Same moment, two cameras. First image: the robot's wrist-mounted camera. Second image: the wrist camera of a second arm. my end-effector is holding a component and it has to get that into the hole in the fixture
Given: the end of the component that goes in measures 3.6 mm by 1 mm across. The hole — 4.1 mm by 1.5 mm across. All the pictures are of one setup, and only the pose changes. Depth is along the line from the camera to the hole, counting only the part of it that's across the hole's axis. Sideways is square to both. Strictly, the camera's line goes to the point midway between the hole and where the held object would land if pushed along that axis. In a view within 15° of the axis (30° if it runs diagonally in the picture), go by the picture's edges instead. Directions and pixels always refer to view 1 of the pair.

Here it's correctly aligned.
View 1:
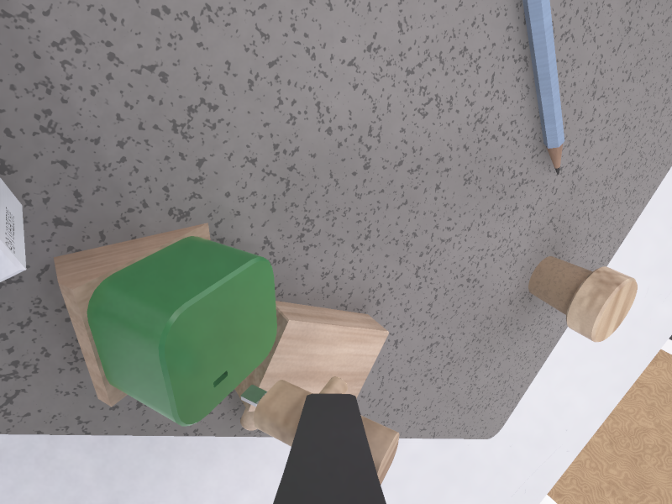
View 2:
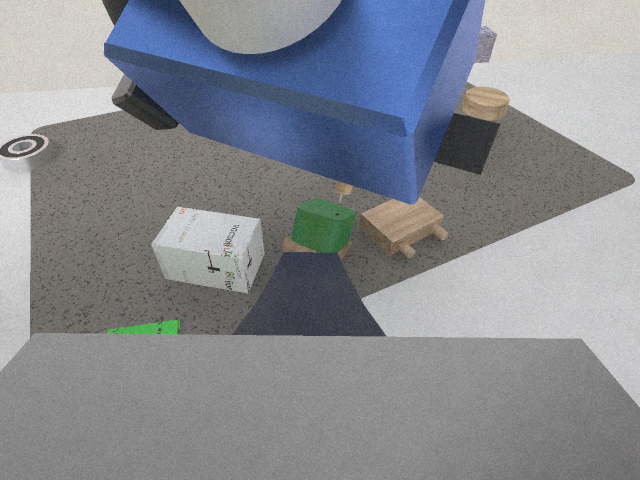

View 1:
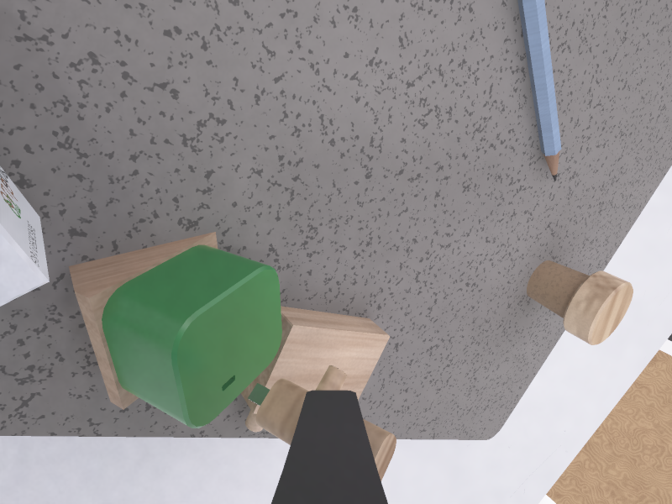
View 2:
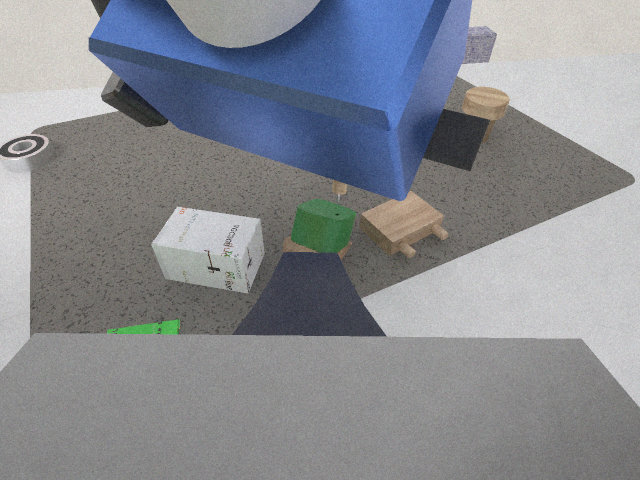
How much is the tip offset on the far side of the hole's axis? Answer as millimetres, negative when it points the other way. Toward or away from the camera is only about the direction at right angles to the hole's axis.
-1.4
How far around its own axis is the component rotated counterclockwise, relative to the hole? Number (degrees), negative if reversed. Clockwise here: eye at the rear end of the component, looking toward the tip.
29
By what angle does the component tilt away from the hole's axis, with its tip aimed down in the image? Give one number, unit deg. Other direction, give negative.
-3
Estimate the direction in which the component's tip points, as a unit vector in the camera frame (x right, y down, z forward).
[-0.80, -0.21, 0.56]

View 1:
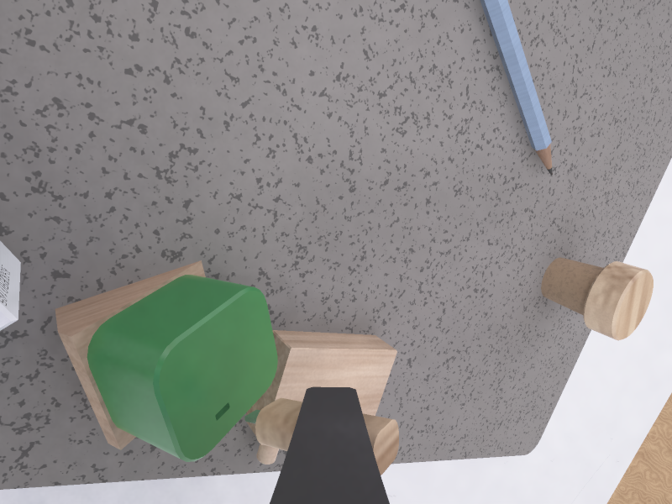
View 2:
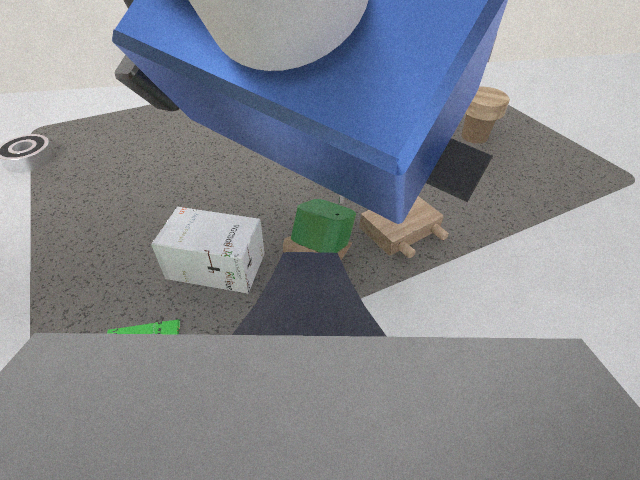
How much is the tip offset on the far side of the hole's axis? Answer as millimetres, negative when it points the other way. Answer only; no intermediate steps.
0.9
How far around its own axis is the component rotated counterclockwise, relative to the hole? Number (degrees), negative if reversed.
-19
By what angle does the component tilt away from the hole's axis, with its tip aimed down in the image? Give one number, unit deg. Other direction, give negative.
6
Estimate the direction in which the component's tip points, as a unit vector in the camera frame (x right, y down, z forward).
[-0.85, 0.03, 0.53]
